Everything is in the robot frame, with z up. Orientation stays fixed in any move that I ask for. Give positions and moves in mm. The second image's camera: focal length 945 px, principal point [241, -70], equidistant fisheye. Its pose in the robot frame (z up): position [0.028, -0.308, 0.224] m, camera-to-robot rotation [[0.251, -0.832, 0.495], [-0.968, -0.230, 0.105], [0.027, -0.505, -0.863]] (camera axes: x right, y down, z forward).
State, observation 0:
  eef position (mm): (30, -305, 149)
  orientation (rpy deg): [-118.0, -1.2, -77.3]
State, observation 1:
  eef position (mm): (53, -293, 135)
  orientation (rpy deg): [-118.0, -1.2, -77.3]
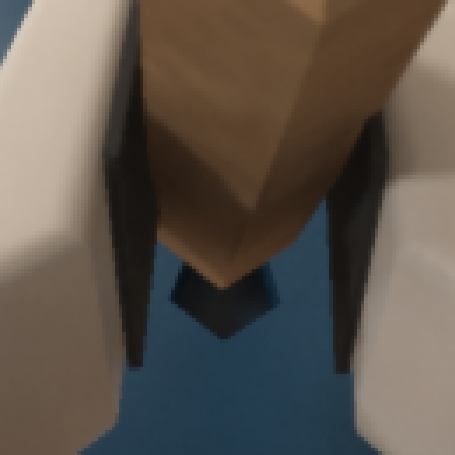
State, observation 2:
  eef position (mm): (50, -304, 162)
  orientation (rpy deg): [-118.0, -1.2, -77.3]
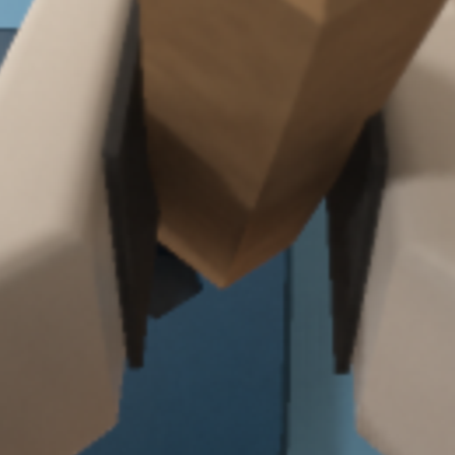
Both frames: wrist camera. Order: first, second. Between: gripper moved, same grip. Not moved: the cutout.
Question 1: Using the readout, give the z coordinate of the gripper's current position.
162 mm
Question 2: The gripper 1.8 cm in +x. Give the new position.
(68, -304, 162)
